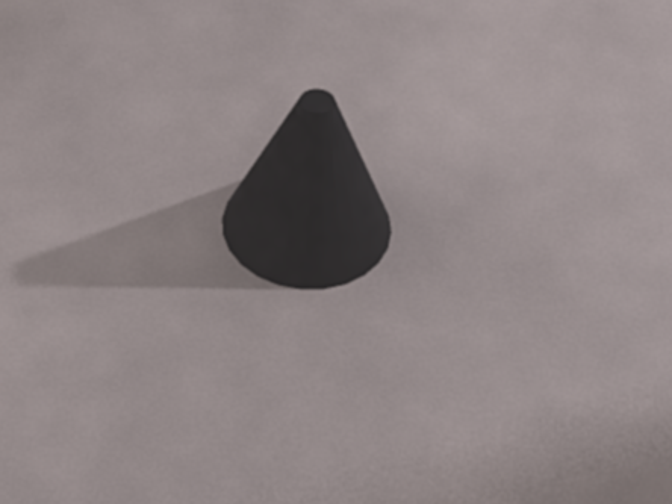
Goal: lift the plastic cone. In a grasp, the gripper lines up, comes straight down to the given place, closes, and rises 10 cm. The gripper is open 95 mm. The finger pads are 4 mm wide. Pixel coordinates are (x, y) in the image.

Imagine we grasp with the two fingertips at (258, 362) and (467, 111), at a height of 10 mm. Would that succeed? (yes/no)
no
